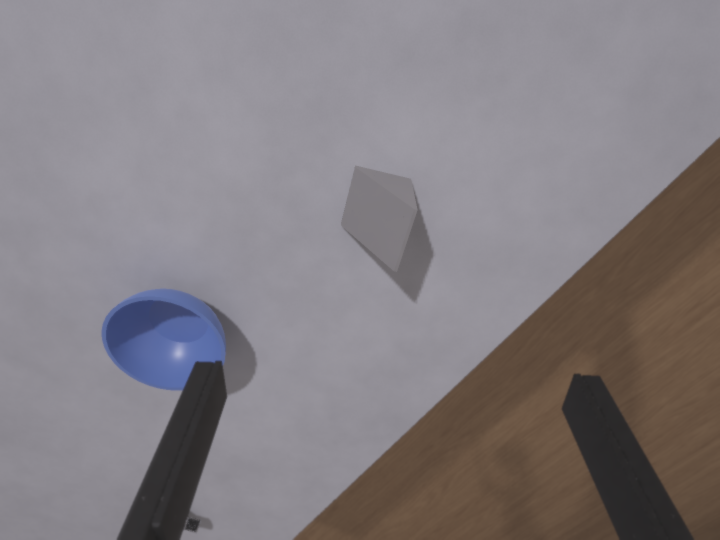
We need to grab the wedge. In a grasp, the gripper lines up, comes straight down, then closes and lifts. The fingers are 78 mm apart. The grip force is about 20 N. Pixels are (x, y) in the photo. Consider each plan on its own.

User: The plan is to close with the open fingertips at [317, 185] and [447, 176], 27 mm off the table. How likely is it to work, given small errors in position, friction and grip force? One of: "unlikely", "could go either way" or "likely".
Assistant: unlikely

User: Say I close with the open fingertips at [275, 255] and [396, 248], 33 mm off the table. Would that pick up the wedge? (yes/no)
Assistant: no
